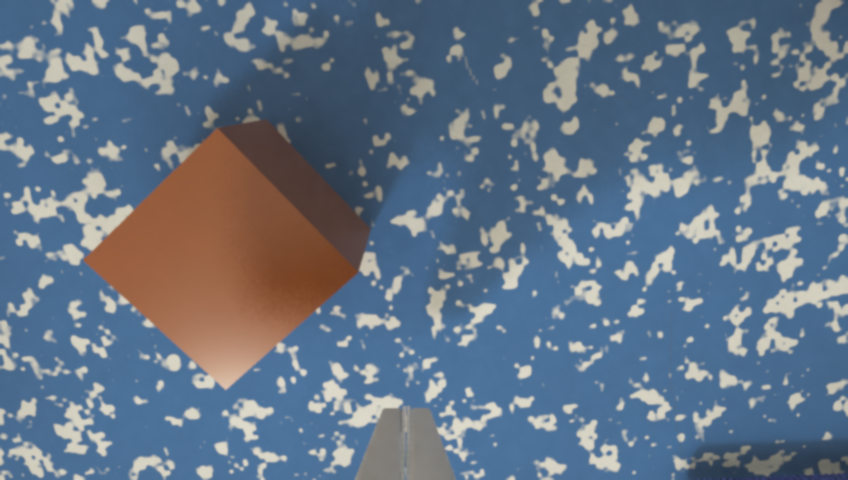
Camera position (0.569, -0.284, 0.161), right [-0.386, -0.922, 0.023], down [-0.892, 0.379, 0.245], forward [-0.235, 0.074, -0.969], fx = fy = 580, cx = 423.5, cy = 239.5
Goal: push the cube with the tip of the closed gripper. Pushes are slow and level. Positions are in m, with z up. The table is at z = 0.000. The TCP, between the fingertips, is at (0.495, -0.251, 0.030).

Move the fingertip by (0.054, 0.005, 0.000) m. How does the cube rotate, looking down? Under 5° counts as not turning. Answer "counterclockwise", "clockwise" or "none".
counterclockwise

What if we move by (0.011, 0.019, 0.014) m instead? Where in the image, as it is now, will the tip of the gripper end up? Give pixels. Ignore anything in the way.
(308, 443)

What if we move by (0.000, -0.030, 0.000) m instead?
(515, 378)

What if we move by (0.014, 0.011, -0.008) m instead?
(346, 374)

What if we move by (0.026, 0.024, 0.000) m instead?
(273, 370)
